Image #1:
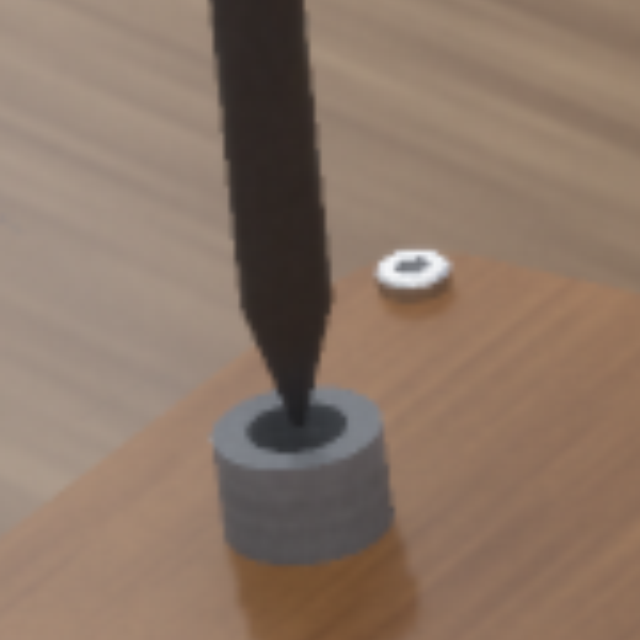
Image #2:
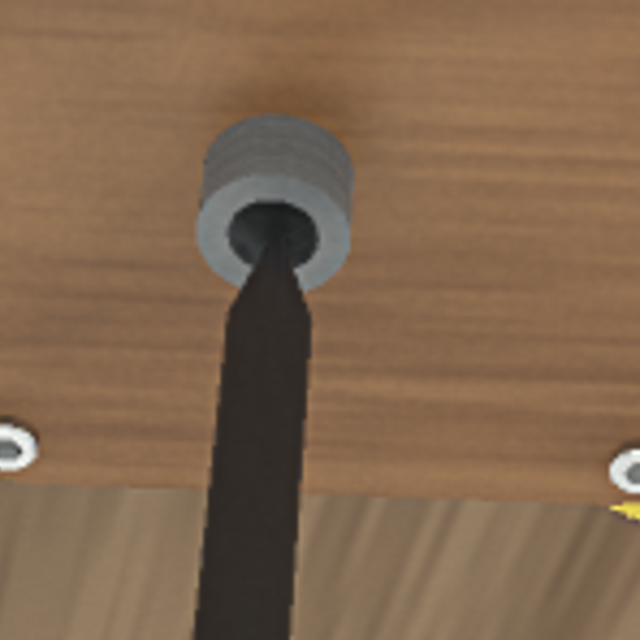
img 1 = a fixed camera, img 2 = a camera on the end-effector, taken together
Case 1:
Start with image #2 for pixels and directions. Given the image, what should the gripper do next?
It's lined up and straight, so push it straight in.

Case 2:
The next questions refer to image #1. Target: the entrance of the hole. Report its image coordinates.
[296, 427]

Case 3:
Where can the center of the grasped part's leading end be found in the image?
[298, 423]

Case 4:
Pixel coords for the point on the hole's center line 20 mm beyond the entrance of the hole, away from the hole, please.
[259, 133]

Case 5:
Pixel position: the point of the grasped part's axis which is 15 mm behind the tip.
[276, 204]

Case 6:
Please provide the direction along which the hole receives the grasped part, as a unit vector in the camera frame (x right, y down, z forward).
[0.11, 0.92, 0.37]

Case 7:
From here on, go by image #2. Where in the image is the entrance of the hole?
[273, 236]

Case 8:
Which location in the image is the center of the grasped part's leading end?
[276, 238]

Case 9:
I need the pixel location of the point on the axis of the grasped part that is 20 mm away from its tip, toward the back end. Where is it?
[258, 450]

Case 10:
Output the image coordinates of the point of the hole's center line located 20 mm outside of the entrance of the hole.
[254, 441]

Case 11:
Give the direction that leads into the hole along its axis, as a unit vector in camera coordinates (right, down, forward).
[0.00, -0.73, 0.68]

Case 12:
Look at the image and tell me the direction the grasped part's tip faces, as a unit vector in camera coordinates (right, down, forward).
[0.00, -0.75, 0.66]

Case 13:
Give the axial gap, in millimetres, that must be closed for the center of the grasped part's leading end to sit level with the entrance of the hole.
0.2 mm

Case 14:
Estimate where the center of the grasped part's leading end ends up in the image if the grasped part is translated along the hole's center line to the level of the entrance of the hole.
[277, 236]

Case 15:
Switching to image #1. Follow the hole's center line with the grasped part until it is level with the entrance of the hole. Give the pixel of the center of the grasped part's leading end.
[299, 425]

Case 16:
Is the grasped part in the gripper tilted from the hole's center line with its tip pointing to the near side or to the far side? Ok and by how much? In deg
1° to the far side

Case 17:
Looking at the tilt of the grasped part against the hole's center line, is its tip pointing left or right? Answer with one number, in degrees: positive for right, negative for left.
-1

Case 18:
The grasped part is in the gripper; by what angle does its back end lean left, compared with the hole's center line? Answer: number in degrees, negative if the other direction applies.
-1
